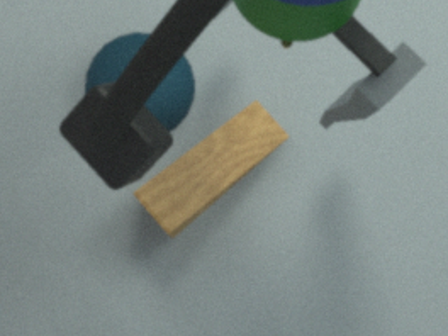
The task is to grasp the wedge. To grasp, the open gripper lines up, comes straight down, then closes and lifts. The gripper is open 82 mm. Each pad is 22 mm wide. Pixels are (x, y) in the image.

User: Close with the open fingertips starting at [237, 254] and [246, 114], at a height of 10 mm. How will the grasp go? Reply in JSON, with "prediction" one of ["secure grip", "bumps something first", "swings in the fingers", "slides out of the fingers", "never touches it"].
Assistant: {"prediction": "slides out of the fingers"}
